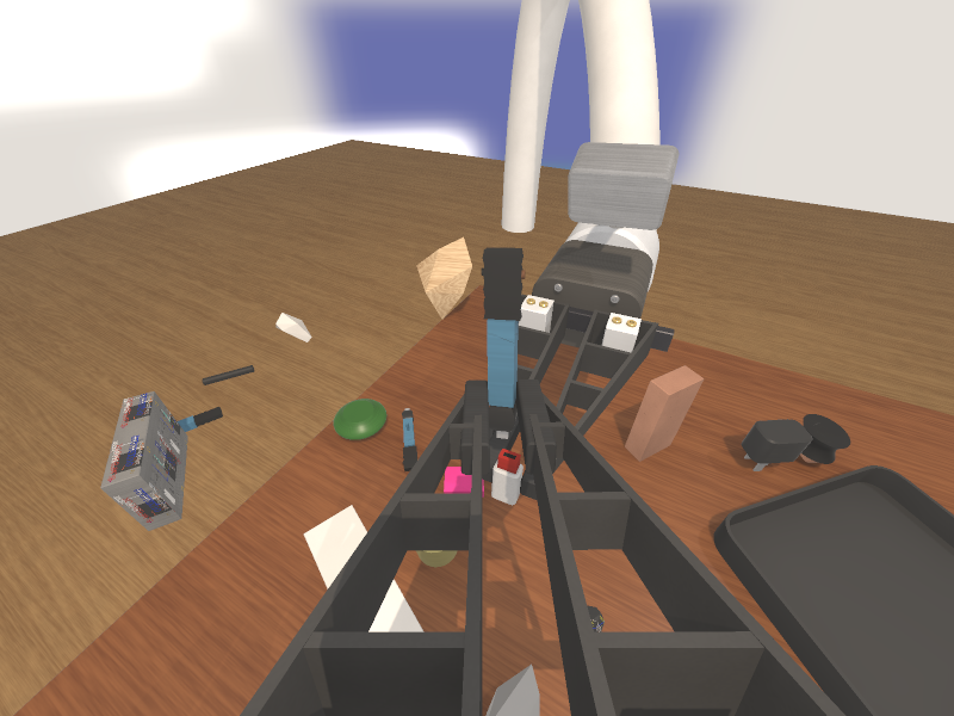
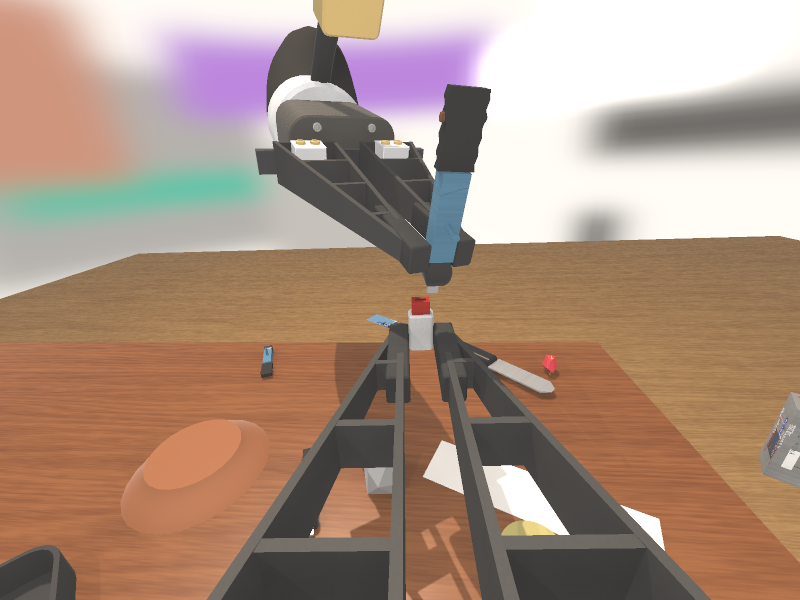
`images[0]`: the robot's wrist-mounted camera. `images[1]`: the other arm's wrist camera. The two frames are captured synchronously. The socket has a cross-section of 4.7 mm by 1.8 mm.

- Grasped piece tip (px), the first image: (502, 437)
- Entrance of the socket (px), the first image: (509, 455)
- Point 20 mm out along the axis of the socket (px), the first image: (513, 416)
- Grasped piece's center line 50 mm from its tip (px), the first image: (502, 310)
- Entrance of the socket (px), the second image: (420, 299)
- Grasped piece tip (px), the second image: (431, 291)
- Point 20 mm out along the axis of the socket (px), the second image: (420, 254)
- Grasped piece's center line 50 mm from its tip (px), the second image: (455, 161)
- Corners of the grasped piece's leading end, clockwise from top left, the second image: (426, 291), (436, 290), (437, 292), (427, 293)
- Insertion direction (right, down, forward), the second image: [0.03, 0.88, 0.47]
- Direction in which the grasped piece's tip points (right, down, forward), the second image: [-0.09, 0.79, 0.60]
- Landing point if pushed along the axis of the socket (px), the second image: (431, 302)
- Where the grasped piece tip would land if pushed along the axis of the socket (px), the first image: (501, 446)
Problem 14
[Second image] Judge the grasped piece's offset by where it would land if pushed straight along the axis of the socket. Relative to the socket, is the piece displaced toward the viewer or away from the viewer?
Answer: Toward the viewer
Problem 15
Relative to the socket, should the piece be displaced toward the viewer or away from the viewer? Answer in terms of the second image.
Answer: Away from the viewer
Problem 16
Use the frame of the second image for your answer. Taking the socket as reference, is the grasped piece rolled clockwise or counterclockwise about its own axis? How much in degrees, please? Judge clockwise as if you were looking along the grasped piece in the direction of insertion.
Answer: Unclear from this view: somewhere between 3° clockwise and 28° counterclockwise. A closer look or another angle would help.
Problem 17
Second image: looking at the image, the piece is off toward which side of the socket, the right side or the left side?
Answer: the right side
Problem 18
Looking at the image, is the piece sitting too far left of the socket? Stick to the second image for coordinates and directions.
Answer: No
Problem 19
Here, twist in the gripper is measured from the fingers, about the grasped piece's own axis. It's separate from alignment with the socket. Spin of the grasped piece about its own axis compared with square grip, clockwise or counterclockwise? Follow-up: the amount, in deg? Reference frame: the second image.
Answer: Hard to tell from this view: probably between 40° clockwise and 9° clockwise. A closer look or another angle would help.
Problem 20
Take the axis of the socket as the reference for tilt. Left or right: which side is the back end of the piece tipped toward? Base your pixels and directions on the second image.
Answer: Right
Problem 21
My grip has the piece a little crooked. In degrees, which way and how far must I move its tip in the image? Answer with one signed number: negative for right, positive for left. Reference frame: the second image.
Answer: -8°
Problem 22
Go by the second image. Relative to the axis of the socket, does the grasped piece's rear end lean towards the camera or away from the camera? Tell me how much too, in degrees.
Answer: Towards, 8°
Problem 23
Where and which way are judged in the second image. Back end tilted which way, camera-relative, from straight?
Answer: Toward the camera.
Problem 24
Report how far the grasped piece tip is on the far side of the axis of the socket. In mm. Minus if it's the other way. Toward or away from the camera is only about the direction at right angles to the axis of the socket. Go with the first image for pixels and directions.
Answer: +4.2
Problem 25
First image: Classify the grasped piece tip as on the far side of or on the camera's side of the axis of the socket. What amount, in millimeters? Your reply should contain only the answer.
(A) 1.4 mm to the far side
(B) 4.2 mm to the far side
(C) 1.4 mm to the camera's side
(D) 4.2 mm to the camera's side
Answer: B
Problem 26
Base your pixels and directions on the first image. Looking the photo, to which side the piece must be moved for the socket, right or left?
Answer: Right
